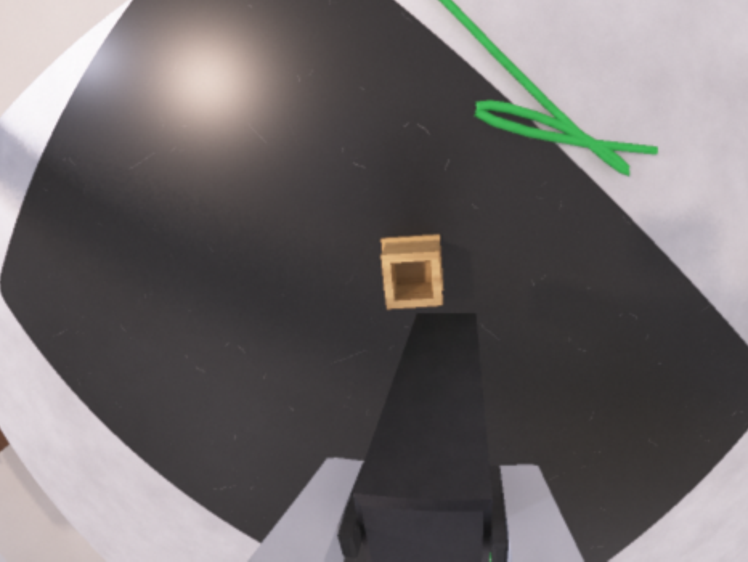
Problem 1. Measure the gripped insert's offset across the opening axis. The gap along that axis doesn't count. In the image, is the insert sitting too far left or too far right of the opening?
Right
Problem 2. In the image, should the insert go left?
Yes
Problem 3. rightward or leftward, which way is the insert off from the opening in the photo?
rightward
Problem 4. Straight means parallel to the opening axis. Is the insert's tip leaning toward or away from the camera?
It's leaning away from the camera.
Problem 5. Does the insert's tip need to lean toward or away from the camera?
It needs to lean toward the camera.
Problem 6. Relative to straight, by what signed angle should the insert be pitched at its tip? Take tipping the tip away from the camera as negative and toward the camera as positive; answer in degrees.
+4°
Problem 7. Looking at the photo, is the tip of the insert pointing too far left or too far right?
It's pointing too far right.
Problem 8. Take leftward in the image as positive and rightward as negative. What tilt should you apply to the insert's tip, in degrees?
6°
